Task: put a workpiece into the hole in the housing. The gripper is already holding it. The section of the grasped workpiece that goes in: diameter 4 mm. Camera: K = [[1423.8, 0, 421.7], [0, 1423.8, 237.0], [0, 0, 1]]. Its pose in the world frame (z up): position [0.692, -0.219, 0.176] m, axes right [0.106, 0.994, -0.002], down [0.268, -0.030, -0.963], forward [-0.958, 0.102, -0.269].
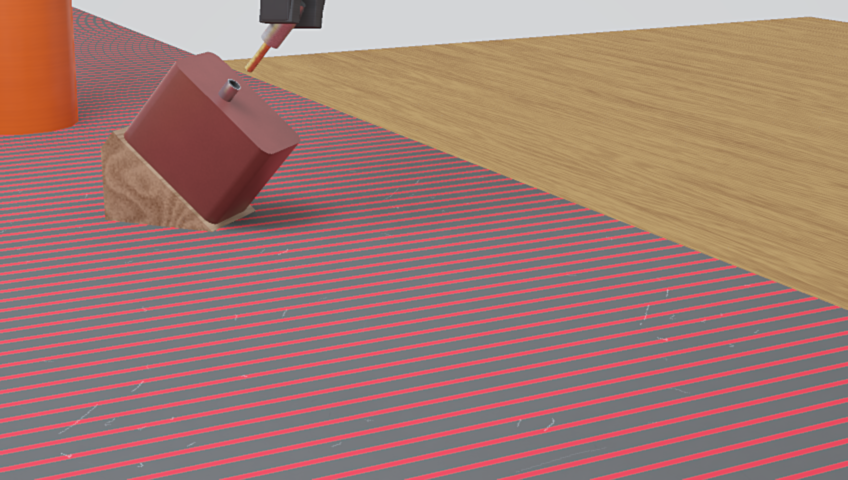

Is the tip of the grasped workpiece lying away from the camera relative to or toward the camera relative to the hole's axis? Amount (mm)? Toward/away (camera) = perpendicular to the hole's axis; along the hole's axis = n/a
0 mm
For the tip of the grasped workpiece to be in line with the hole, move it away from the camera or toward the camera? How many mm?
0 mm
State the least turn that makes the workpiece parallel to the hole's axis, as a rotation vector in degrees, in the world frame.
[0, 0, 0]
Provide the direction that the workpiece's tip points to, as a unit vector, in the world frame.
[-0.30, -0.57, -0.76]
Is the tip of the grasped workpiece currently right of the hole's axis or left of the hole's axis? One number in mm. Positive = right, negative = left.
1
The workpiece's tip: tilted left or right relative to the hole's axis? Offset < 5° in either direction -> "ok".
ok
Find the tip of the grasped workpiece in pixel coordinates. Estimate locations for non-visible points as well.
[248, 70]
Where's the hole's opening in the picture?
[234, 84]
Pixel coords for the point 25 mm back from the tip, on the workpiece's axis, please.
[278, 30]
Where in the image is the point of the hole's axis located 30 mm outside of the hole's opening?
[270, 36]
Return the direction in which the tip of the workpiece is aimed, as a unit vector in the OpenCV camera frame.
[-0.60, 0.67, 0.44]
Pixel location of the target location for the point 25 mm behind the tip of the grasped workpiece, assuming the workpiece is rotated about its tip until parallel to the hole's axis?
[278, 30]
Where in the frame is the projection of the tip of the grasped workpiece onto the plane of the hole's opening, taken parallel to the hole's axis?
[236, 85]
